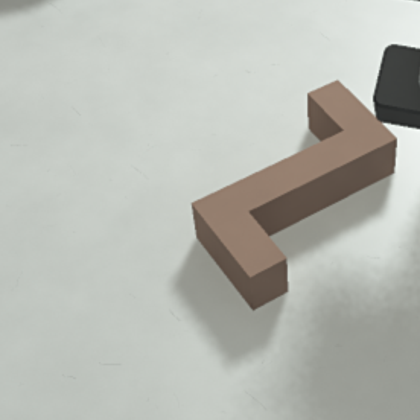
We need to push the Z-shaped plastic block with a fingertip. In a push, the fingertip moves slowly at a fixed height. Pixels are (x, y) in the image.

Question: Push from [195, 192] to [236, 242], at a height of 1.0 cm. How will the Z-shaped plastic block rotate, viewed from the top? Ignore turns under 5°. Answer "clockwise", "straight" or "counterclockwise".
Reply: counterclockwise

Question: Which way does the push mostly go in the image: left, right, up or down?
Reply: down
